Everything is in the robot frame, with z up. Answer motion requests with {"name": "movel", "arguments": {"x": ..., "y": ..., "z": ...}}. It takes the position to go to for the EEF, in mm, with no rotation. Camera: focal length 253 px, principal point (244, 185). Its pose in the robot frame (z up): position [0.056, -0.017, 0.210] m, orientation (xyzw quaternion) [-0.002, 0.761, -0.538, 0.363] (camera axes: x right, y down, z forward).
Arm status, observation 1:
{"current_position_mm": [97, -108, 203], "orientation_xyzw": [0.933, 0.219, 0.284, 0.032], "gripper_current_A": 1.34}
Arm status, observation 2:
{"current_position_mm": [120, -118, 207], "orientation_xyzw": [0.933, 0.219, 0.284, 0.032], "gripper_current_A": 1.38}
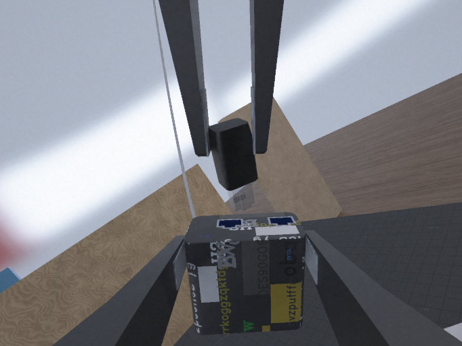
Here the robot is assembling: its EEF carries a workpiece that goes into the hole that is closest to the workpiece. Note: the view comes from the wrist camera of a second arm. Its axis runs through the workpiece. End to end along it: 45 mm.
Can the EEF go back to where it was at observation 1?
{"name": "movel", "arguments": {"x": 97, "y": -108, "z": 203}}
